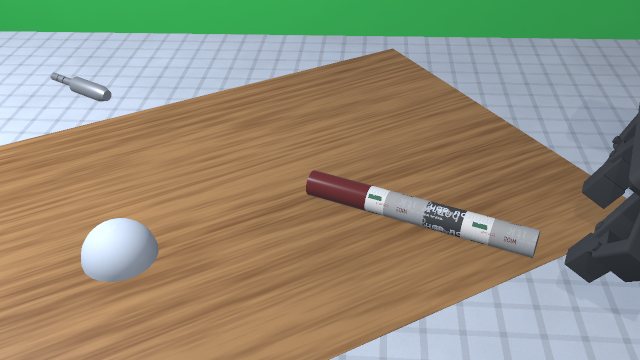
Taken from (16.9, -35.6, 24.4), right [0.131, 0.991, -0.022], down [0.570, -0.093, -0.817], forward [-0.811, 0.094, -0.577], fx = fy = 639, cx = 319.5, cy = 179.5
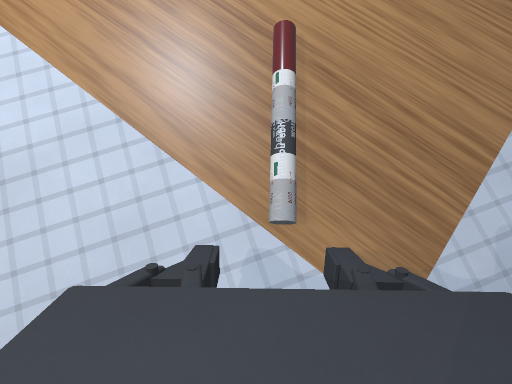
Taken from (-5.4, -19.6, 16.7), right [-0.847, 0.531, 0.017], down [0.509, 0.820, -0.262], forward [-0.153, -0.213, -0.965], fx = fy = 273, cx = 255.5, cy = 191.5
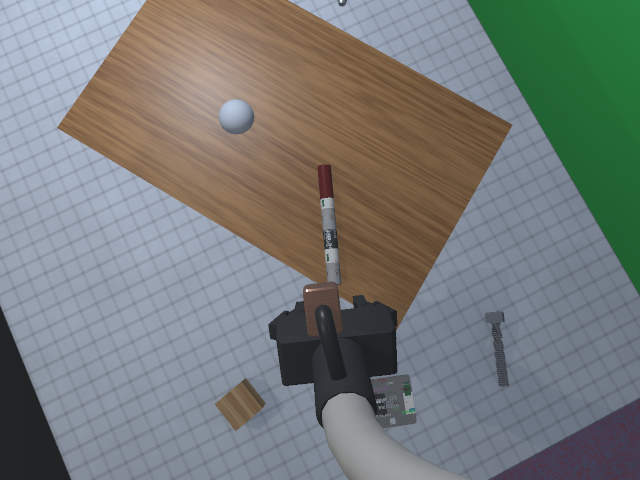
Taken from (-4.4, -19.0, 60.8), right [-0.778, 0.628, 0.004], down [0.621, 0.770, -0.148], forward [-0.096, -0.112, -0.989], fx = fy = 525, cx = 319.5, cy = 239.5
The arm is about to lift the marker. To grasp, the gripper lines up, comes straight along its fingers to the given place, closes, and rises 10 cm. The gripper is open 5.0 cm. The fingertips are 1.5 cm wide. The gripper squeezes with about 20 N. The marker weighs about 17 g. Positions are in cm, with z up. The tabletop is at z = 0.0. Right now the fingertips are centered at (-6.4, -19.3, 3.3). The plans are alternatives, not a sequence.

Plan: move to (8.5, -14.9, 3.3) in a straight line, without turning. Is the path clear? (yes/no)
no

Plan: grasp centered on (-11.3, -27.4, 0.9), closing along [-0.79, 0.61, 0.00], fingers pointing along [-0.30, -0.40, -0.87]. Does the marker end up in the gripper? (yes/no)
yes

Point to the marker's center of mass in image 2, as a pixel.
(283, 115)

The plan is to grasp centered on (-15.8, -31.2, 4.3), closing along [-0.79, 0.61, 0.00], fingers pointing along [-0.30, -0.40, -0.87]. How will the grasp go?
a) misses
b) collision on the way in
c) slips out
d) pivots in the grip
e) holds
a
